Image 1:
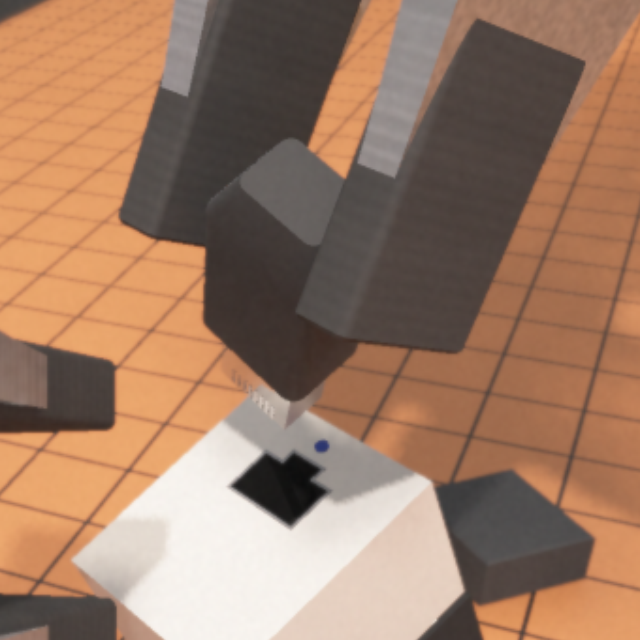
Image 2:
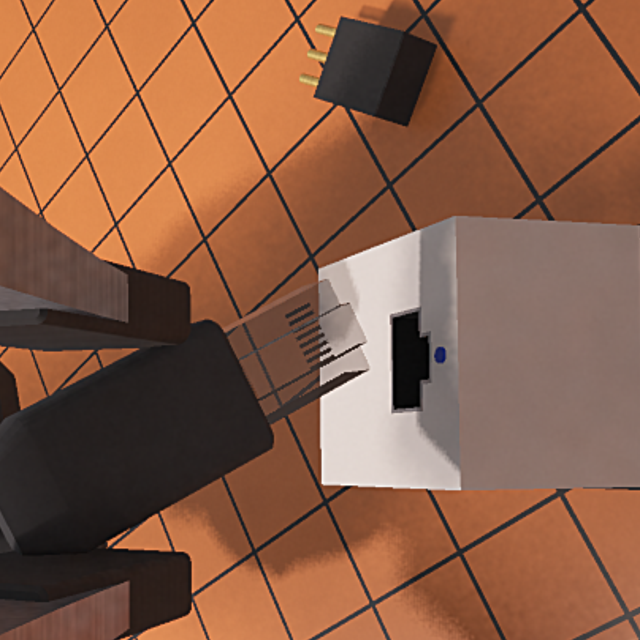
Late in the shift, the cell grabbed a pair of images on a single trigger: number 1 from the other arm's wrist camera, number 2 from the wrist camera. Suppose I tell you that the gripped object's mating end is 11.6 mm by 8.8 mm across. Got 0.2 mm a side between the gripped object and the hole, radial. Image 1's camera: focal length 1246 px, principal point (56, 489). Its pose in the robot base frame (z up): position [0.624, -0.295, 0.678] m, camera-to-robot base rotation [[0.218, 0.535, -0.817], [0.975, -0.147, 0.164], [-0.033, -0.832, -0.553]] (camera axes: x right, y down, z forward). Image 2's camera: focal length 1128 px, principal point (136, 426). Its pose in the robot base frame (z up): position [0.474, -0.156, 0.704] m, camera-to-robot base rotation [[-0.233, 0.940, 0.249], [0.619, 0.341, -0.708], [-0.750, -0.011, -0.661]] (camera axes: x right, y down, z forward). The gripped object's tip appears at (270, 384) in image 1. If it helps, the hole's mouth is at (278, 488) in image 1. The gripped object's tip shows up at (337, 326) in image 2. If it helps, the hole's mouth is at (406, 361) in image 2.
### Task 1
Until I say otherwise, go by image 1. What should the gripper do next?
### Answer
Tilt the gripped object's tail end 12° left and 25° away from the camera, pivoting on its tip. Move the gripped object 4.4 mm left and 6.1 mm toward the camera. Then slide it straight in.
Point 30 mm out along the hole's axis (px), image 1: (209, 334)
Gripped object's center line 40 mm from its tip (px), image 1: (297, 220)
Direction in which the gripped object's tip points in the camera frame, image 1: [0.09, 0.33, 0.94]
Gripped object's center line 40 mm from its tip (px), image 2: (39, 487)
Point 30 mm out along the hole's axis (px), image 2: (178, 358)
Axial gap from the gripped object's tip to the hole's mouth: 12.5 mm
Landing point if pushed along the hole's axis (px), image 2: (433, 328)
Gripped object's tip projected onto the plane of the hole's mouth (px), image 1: (295, 445)
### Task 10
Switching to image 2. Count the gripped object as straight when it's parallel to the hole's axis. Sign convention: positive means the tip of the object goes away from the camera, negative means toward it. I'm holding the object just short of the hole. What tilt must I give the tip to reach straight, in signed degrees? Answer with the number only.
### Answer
-3
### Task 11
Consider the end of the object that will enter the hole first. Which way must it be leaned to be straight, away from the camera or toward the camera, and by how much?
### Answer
Toward the camera, 3°
